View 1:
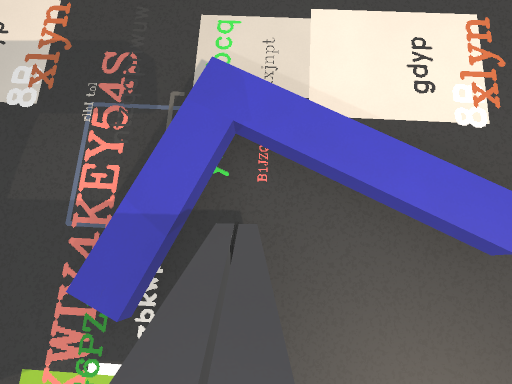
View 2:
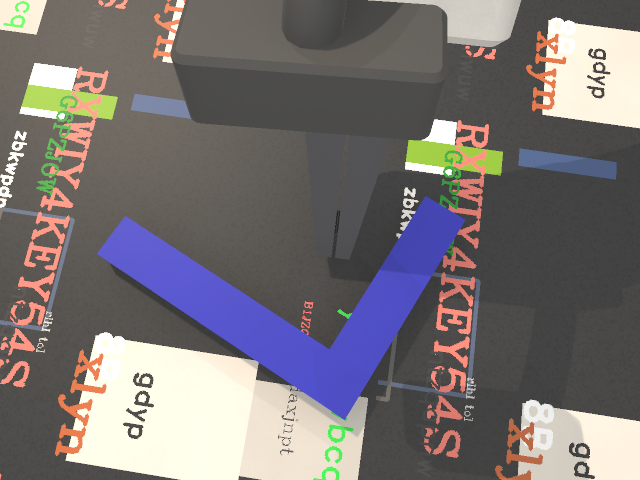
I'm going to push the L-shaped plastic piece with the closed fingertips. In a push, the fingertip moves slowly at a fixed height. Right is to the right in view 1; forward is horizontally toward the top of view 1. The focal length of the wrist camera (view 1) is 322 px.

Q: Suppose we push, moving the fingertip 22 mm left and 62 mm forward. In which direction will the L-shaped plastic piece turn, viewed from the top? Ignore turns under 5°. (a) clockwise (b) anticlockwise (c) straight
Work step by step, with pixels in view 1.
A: The push goes from [237, 240] to [189, 96].
In view 1, it goes mostly up.
The center of mass is at [275, 172].
The push's line passes left of the center of mass.
Pushing up, left of the center of mass, turns it clockwise.
Answer: a
